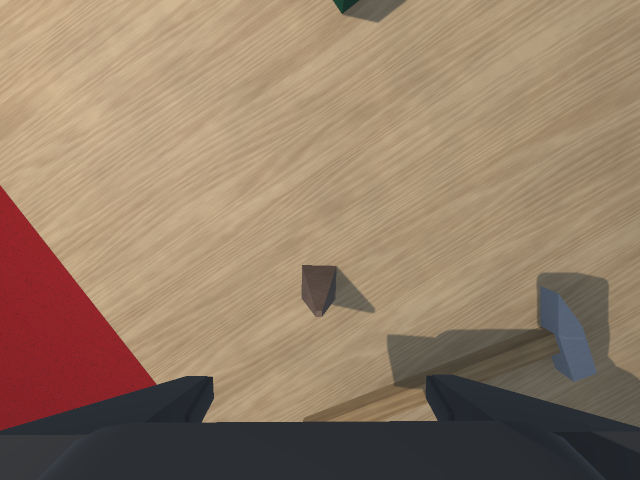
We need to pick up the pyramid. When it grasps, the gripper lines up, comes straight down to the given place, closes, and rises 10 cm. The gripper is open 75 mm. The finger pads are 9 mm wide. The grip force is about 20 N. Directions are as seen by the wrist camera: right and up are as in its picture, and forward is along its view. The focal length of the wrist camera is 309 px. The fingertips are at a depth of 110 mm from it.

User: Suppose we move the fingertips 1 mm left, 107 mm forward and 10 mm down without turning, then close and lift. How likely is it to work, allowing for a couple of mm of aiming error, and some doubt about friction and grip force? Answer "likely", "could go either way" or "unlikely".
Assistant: unlikely
